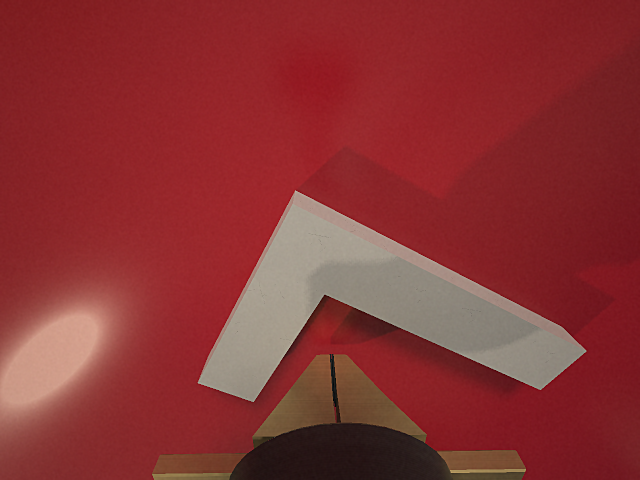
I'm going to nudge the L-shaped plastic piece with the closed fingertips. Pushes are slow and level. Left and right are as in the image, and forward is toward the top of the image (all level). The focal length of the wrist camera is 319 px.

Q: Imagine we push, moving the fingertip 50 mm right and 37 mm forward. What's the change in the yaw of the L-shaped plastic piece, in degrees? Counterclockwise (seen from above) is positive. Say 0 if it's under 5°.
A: 22

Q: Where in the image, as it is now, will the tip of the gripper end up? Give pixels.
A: (463, 283)

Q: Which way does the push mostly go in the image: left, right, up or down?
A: right

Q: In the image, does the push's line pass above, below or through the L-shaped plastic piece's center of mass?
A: Below it
